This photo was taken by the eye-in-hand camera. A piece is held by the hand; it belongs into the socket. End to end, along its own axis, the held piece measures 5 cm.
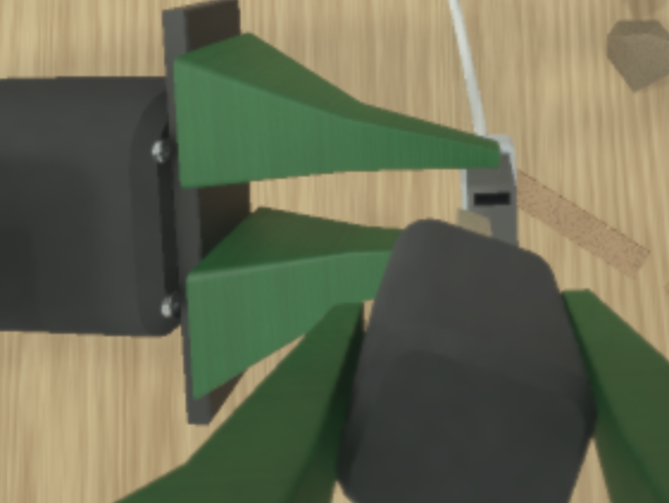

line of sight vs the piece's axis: 24.6°
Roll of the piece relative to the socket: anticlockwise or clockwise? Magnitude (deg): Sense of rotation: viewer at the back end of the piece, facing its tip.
22.1° clockwise
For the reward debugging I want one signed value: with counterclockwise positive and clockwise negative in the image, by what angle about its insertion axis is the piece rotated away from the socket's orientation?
-22.1°
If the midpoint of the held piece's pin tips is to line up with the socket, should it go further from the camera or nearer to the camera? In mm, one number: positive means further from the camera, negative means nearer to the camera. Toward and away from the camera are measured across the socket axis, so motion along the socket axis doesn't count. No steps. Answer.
1
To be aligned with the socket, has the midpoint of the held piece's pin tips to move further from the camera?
yes
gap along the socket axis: 9 mm
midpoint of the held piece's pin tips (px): (461, 247)
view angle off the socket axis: 26.6°
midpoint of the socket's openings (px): (493, 228)
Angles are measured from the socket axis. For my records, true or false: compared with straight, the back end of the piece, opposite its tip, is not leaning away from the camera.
True
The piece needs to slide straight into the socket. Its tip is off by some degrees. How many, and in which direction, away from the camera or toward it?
3.2 degrees, away from the camera.
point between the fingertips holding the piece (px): (463, 312)
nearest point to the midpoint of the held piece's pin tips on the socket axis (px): (495, 252)
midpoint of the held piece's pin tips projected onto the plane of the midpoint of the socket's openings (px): (461, 224)
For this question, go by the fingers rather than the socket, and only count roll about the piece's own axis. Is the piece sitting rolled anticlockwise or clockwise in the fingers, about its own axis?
clockwise
